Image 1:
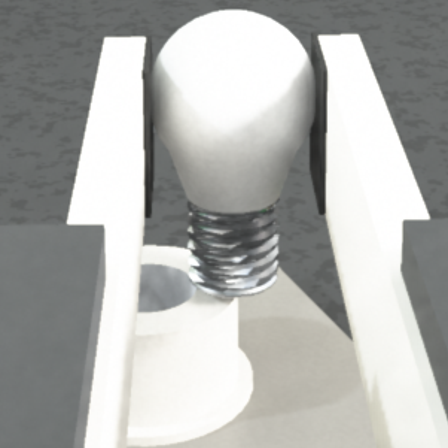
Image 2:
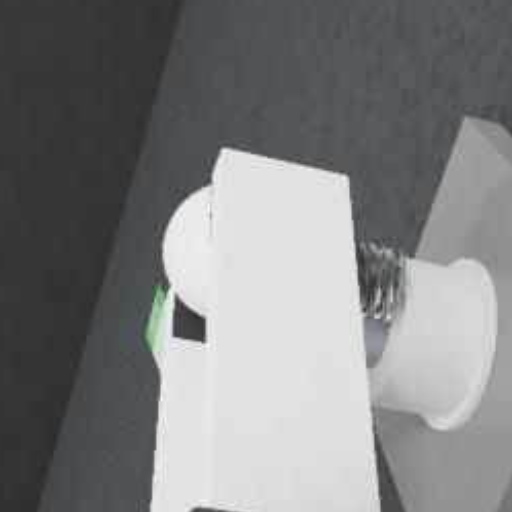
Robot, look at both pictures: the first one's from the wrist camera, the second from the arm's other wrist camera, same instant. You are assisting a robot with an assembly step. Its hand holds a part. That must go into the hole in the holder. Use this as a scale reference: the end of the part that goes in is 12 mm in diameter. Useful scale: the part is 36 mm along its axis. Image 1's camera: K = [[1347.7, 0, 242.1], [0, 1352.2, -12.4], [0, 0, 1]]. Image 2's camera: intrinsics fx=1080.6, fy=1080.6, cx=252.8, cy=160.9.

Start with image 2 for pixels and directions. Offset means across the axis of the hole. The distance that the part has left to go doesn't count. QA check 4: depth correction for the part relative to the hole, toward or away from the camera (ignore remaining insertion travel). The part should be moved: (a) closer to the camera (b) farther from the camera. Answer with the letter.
b
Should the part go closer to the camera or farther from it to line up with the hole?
Farther
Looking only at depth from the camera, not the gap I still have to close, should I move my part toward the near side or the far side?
Toward the far side.
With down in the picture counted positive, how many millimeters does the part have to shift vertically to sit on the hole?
7 mm
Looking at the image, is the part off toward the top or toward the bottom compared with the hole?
It's off toward the top of the image.
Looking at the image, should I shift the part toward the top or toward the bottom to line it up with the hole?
Shift it toward the bottom of the image.
